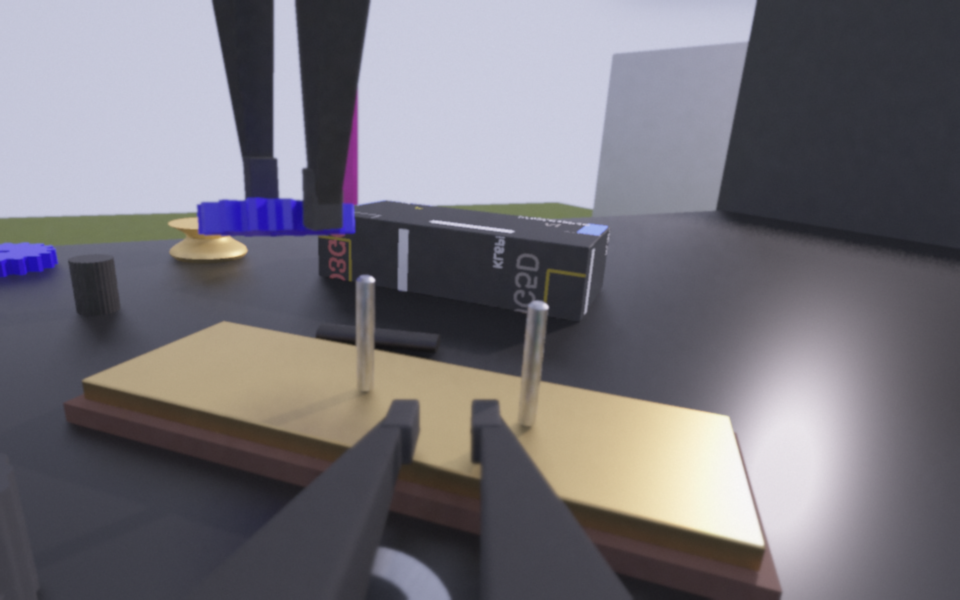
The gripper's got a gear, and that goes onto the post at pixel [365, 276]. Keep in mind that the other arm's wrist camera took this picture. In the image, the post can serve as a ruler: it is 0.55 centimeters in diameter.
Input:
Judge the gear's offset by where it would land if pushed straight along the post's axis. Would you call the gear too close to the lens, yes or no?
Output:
No
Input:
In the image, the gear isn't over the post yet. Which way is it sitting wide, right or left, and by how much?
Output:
Left, 26.0 mm
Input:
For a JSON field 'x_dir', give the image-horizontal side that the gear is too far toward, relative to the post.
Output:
left
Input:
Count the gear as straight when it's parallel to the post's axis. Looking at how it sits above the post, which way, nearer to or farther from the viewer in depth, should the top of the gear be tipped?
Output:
Toward the viewer
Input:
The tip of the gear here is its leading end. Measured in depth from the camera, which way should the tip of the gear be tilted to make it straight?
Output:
Away from the camera
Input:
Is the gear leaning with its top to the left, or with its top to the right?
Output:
Top to the left
